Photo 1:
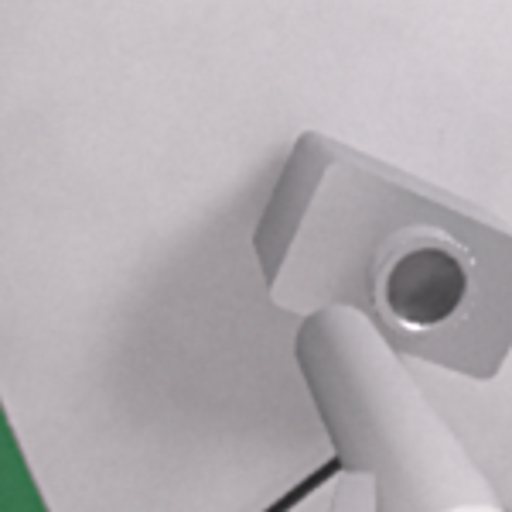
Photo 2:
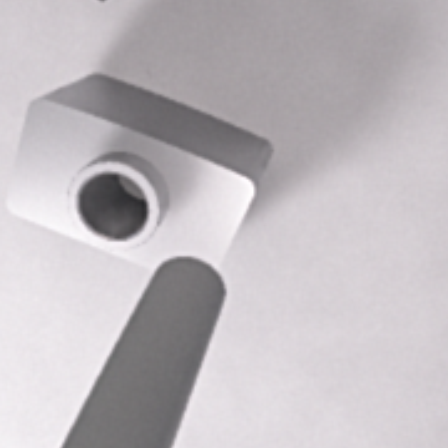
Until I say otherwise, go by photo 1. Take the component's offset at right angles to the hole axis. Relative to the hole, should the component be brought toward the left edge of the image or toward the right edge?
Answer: It should be brought toward the right edge.

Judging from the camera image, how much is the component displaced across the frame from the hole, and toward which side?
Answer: 36.2 mm toward the left

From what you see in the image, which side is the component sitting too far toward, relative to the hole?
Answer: The left

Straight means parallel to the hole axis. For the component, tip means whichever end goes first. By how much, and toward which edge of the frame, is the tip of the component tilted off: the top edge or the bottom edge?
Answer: 3° toward the bottom edge

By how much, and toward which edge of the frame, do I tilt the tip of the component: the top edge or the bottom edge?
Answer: 3° toward the top edge

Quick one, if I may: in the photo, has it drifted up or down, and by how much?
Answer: Up, 6.3 mm

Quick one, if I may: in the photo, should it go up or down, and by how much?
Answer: Down, 6.3 mm

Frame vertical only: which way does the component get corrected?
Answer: Toward the bottom
